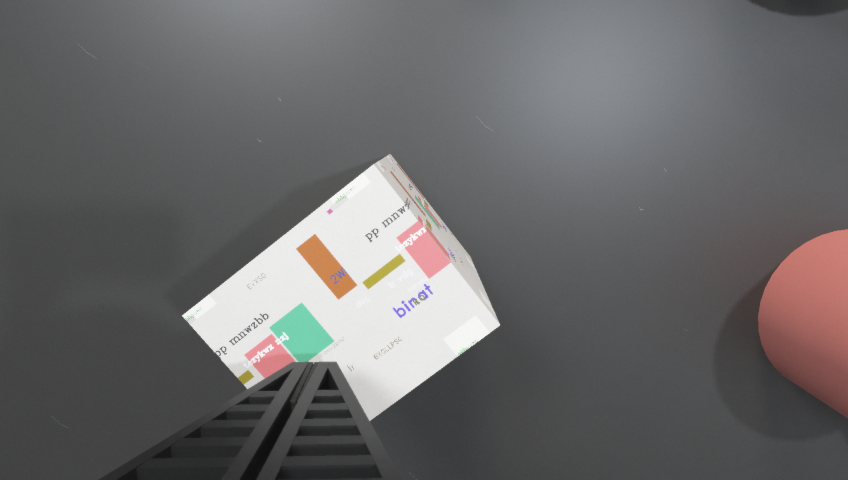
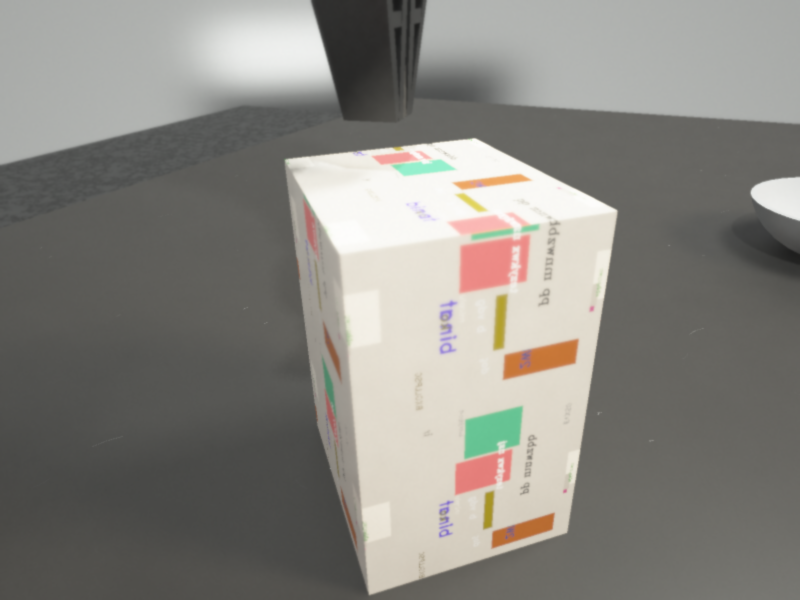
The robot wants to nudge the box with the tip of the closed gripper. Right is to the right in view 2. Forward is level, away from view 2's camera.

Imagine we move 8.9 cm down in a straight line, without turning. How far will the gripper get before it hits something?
About 1.3 cm
